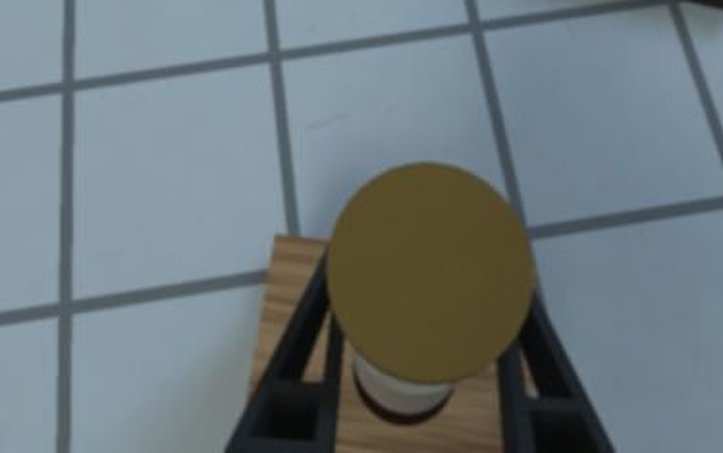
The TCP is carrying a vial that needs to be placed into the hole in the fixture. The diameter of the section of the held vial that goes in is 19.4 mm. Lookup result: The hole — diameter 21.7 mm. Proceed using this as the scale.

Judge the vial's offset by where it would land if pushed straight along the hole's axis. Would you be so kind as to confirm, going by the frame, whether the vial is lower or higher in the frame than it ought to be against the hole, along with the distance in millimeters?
Lower, 0.8 mm

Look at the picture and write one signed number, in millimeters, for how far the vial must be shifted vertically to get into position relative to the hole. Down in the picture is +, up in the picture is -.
-0.8 mm

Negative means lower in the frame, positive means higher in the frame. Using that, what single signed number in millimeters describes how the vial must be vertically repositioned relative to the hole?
+0.8 mm
